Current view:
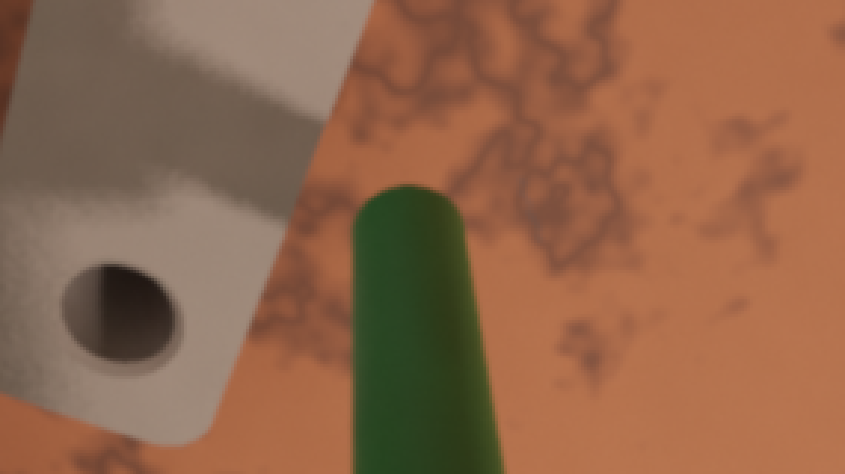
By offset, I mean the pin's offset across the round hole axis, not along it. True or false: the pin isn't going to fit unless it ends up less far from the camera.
False
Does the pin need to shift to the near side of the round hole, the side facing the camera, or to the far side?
far
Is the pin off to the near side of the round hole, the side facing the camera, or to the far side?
near
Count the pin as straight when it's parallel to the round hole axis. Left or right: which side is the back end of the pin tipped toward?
Right
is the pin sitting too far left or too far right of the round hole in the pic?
too far right
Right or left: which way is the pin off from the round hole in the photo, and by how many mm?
Right, 24 mm
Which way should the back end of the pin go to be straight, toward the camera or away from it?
Toward the camera, by 2.6°.
